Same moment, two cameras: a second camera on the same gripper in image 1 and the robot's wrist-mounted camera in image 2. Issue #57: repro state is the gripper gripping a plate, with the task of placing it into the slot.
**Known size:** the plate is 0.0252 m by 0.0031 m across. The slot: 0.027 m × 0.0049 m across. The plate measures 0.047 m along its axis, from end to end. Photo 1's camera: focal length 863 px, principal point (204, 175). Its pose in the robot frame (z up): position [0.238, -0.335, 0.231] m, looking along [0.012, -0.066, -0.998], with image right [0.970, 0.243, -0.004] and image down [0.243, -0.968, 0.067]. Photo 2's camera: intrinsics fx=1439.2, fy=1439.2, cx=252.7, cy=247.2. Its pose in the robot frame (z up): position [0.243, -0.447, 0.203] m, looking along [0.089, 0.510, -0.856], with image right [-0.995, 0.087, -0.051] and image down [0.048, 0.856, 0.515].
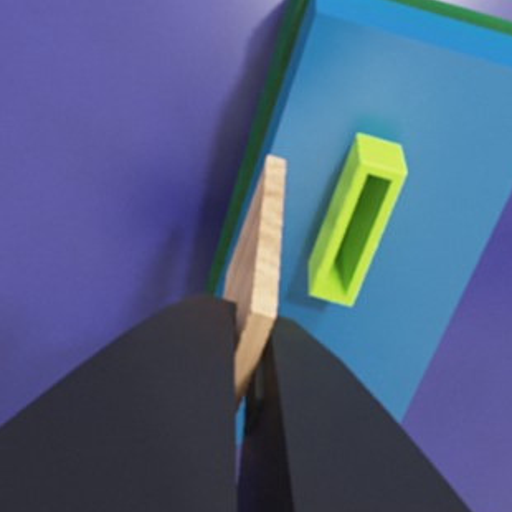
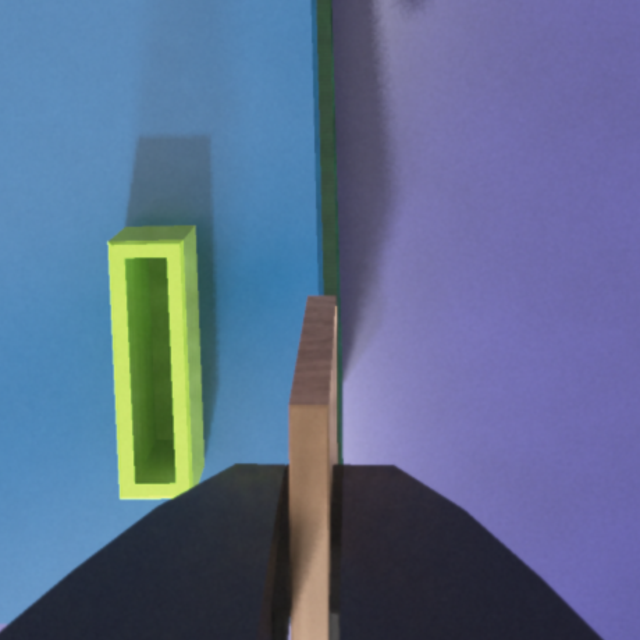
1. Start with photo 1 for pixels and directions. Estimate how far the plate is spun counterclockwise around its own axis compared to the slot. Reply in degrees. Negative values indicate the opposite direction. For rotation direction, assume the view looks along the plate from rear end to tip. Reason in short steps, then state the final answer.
Across its tip, its midline runs from (247, 215) to (263, 220)
Matched to the slot, that would run from (246, 215) to (263, 220)
So it's rolled about 1° clockwise
Final answer: -1
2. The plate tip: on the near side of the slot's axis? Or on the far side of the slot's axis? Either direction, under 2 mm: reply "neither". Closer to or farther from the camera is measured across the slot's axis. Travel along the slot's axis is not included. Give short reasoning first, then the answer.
Photo 1: tip at (255, 217), slot at (355, 237)
Photo 2: tip at (322, 408), slot at (150, 372)
Let g be the gap along the axis, d the offset away from photo 1's camera, and s the offset to the right in photo 1
s ≈ -18.5 mm
In photo 1 it looks -4.9 mm out along the axis: 0.5 g + 0.86 d + 0.1 s = -4.9
In photo 2 it looks -6.3 mm out along the axis: 0.27 g - 0.62 d + 0.74 s = -6.3
Solving: g = 8.2 mm, d = -8.3 mm
Final answer: near side
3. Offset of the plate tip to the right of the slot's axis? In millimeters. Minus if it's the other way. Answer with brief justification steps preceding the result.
Tip at (255, 217), slot at (355, 237)
Gap along the axis ≈ 8.2 mm
Pushed straight in, it lands at (257, 197)
Its miss has a component of 98.4 px left
Scale that way ≈ 5.32 px/mm
Offset = 98.4 / 5.32 = 18.5 mm
Final answer: -18.5
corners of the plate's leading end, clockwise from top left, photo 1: (268, 154), (285, 160), (243, 276), (227, 271)
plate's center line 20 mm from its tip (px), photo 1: (248, 277)
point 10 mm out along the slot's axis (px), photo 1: (358, 264)
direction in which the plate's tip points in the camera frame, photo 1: [0.11, -0.43, 0.90]
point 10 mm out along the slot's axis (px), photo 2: (138, 393)
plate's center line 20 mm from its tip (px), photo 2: (318, 461)
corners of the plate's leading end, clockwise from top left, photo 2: (307, 295), (336, 295), (337, 518), (309, 517)
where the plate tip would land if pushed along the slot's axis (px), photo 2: (324, 390)
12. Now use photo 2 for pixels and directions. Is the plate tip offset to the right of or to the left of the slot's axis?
right
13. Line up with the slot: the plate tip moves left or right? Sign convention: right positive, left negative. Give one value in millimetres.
-20.2
